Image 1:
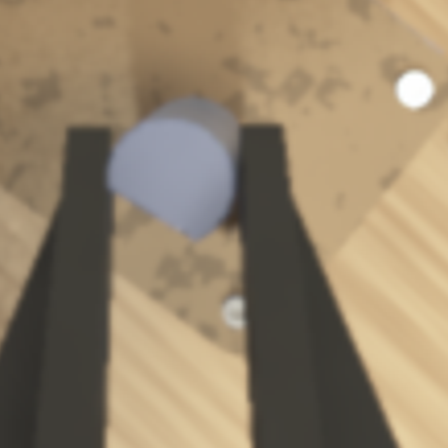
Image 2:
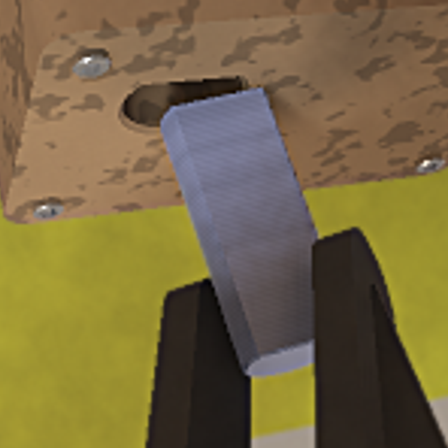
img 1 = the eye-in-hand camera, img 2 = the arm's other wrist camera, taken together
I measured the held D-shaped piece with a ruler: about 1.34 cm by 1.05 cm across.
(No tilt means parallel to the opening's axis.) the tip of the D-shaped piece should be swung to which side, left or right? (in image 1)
left

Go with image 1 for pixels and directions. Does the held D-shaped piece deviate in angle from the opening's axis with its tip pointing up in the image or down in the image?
down

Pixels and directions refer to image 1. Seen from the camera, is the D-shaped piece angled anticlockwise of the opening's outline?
Yes

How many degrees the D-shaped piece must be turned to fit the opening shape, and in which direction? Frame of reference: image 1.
6° clockwise

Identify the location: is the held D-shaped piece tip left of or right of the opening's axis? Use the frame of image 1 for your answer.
left

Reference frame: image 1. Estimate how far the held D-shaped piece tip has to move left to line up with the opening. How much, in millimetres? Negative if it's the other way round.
-2

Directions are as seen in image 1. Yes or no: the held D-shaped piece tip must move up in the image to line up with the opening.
no

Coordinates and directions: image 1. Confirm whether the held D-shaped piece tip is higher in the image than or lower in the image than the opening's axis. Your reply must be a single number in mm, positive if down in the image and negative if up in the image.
-3
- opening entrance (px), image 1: [209, 177]
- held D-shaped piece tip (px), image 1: [192, 150]
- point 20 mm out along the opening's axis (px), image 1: [208, 207]
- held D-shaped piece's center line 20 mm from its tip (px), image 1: [179, 169]
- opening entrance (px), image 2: [184, 102]
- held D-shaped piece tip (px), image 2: [212, 109]
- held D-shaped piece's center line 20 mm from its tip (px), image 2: [266, 261]
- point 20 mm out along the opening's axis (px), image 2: [226, 257]
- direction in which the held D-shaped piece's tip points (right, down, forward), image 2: [-0.32, -0.91, 0.25]
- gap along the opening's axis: 1 mm
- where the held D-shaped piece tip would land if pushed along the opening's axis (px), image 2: [211, 105]
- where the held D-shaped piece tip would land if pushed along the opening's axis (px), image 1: [192, 150]

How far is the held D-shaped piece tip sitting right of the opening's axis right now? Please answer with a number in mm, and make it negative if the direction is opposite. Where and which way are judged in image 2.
+3

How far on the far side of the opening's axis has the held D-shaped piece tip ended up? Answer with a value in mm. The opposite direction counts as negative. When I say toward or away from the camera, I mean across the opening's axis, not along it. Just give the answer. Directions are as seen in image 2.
+3
